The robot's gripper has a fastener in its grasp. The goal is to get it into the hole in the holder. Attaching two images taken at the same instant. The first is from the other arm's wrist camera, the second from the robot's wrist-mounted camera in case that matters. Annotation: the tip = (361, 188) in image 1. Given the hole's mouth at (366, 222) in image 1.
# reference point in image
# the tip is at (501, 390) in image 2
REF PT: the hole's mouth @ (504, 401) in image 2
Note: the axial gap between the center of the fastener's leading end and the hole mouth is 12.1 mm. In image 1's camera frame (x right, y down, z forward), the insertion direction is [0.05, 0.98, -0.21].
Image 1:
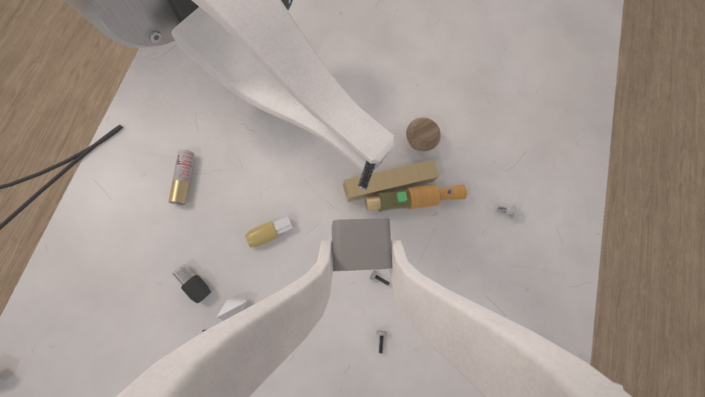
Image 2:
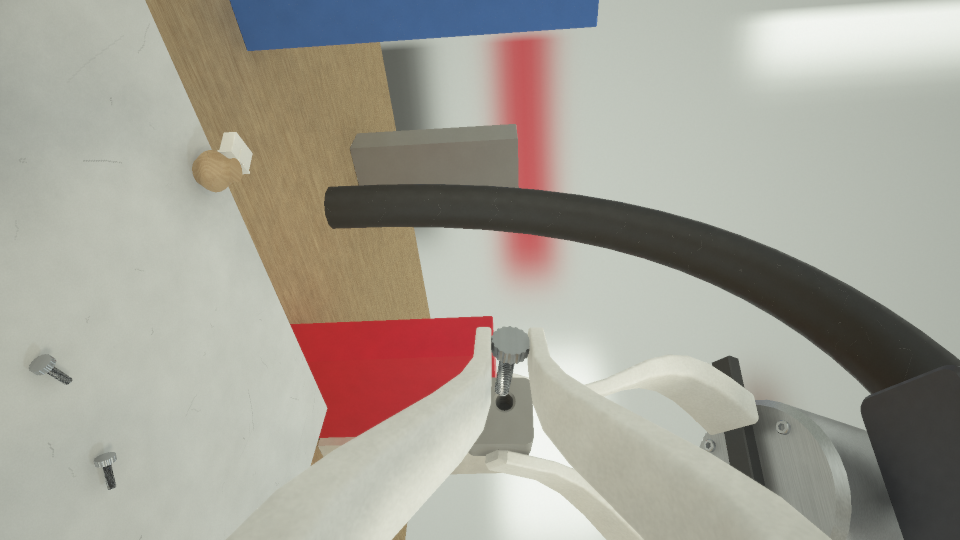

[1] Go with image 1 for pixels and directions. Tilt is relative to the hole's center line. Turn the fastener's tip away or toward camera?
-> toward
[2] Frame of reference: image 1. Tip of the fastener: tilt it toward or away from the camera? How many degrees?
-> Toward, 5°
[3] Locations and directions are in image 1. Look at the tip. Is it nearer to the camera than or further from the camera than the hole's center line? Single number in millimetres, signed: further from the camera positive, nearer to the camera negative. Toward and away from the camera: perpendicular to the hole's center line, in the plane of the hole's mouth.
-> 1
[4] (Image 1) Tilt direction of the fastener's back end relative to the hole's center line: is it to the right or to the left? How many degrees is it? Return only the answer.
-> right, 22 degrees
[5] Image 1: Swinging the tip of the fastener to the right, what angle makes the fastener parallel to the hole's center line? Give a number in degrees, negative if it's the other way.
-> 22
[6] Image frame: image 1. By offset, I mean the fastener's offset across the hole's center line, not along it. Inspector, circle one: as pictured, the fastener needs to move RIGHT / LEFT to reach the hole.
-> Right
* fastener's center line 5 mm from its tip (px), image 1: (366, 175)
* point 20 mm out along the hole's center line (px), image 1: (363, 166)
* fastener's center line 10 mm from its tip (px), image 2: (506, 364)
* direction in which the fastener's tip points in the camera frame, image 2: [-0.10, 0.80, 0.59]
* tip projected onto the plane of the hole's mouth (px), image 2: (501, 404)
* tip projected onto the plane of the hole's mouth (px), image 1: (363, 222)
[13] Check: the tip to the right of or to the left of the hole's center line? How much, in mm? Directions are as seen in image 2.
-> left, 1 mm
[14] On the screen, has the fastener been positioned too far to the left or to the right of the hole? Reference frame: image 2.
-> It has been positioned too far to the left.
